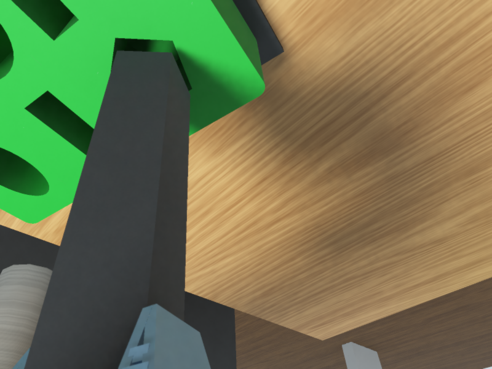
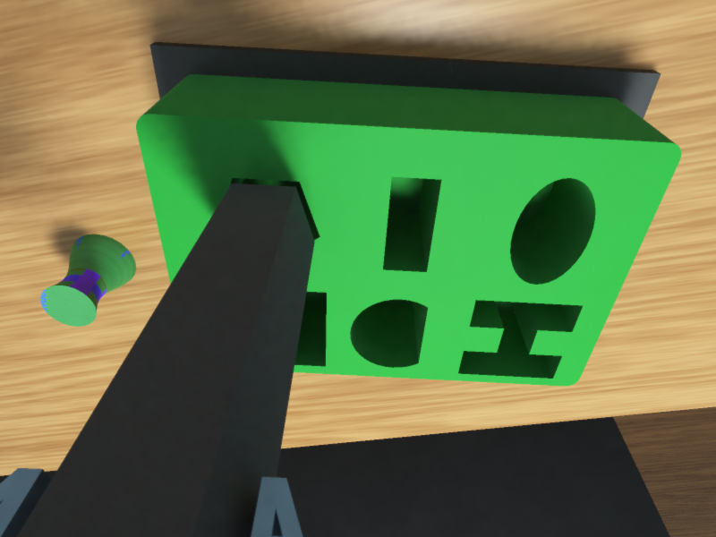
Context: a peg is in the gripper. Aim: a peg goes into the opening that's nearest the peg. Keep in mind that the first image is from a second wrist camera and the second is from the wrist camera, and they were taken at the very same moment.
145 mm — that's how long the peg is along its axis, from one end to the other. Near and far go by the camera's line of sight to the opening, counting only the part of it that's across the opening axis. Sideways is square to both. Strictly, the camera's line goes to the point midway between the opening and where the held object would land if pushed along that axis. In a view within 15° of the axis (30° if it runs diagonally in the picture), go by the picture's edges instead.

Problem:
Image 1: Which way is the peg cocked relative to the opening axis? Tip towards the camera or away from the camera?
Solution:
Towards
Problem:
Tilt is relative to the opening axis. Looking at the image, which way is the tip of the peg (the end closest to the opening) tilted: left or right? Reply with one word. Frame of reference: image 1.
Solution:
left
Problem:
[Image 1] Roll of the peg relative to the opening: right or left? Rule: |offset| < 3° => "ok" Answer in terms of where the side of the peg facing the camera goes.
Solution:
ok
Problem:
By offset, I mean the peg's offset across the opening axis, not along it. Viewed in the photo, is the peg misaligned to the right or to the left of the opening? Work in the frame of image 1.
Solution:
Right
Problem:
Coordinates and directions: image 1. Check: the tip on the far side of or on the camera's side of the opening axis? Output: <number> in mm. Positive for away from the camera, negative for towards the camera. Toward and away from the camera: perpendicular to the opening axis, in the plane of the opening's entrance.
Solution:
0.6
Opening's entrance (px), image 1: [149, 75]
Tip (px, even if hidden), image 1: [149, 81]
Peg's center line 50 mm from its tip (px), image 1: [138, 154]
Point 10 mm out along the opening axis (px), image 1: [146, 85]
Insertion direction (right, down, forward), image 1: [-0.06, -0.72, 0.69]
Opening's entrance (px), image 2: [268, 219]
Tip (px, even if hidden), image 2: [266, 223]
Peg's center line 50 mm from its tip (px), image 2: [240, 293]
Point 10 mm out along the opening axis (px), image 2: [264, 232]
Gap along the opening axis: 4.9 mm
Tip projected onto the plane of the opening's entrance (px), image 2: [268, 217]
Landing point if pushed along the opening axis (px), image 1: [151, 76]
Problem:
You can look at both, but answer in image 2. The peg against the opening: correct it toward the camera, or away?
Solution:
away
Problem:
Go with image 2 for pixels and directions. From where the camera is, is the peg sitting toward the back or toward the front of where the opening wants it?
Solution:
front
